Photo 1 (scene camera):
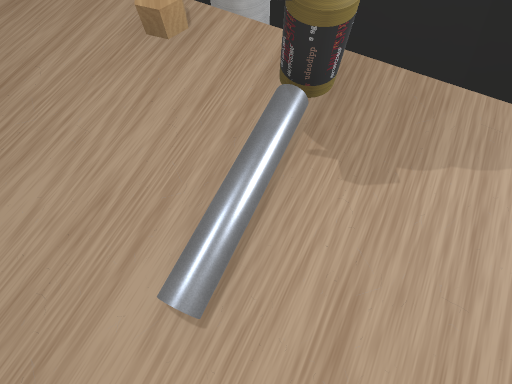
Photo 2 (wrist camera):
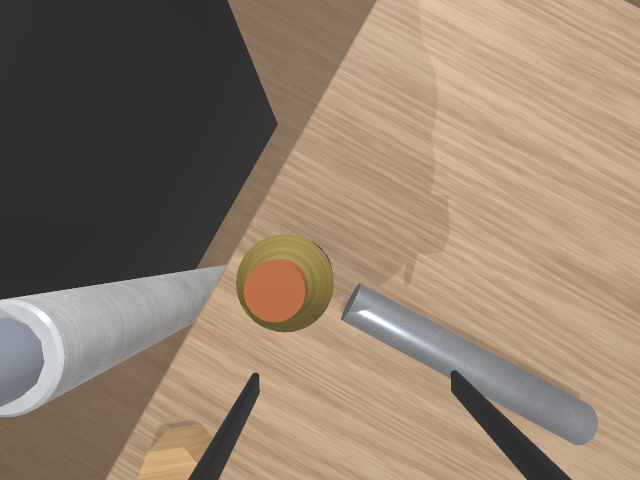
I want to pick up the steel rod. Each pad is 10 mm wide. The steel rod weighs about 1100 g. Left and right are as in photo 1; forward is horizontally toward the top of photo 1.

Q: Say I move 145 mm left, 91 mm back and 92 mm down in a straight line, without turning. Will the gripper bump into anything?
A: No
